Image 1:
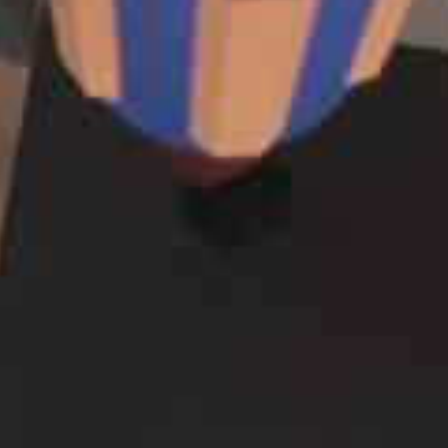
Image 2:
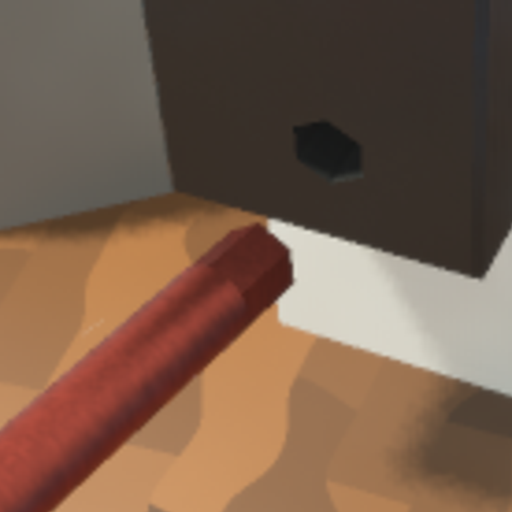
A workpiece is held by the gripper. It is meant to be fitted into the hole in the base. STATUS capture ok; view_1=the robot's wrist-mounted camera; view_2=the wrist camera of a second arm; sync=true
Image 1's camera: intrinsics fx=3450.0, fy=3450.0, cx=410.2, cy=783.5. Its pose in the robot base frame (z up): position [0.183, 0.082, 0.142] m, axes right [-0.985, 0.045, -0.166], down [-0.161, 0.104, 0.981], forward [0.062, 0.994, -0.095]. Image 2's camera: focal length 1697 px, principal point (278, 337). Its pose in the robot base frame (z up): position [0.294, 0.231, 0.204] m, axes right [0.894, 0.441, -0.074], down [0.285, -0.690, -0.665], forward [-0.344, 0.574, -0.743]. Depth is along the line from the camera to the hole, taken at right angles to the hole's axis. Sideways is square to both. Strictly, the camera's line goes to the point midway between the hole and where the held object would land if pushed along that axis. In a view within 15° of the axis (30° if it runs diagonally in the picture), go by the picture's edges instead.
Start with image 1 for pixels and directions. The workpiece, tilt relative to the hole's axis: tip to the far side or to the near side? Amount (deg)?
11° to the far side
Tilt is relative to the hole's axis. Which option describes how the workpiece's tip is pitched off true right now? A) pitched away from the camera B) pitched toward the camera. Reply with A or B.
A
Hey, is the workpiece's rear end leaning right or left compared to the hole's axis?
Right
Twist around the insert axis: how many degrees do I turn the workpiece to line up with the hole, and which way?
7°, clockwise
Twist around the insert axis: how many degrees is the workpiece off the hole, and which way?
7°, counterclockwise
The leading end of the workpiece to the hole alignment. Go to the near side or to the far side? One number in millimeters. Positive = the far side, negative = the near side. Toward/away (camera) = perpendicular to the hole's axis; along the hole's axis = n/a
-0.4
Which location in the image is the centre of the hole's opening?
(236, 195)
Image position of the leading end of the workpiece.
(207, 131)
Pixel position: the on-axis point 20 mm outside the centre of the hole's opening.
(212, 126)
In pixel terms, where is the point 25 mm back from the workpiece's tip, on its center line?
(211, 84)
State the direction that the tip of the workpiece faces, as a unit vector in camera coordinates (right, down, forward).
[-0.07, -0.05, 1.00]
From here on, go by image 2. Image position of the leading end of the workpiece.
(265, 254)
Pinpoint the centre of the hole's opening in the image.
(328, 152)
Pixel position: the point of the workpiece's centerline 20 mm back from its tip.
(156, 352)
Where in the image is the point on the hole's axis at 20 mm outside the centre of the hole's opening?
(252, 264)
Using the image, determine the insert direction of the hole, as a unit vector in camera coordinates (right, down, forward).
[0.44, -0.69, 0.57]
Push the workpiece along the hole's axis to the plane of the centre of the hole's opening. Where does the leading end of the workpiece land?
(333, 154)
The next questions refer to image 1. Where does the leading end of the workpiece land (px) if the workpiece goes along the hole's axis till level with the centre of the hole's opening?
(229, 193)
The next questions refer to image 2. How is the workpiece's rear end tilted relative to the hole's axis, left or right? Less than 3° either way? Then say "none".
Left
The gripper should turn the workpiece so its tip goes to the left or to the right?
So the tip goes to the left.
